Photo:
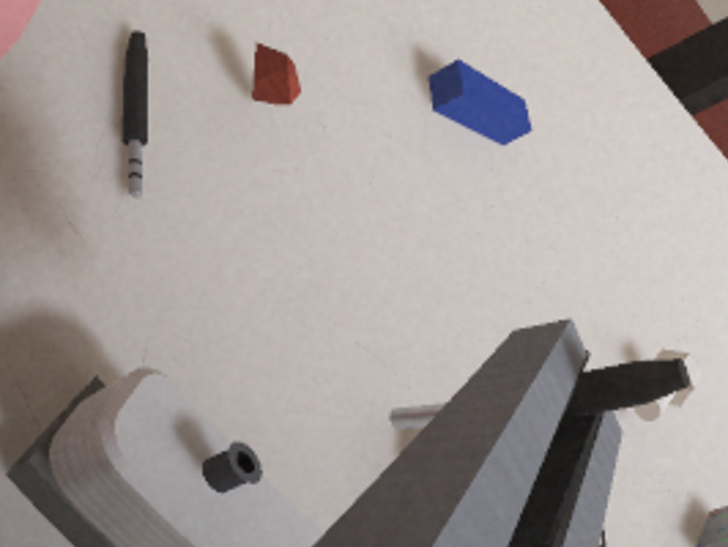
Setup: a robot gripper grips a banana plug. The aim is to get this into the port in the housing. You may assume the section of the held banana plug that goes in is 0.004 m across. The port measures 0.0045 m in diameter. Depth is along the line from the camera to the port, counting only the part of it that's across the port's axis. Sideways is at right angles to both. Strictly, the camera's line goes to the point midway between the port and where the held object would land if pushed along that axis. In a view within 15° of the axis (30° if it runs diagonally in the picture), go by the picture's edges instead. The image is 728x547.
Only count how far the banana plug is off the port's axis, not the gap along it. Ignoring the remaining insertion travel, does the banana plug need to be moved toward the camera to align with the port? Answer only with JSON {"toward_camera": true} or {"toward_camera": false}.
{"toward_camera": true}

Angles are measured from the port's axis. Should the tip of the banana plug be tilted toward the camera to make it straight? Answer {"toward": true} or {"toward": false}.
{"toward": true}

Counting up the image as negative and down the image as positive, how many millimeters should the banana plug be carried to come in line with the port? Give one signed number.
-4.4 mm

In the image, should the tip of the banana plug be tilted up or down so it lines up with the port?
down

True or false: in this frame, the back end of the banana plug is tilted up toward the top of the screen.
False
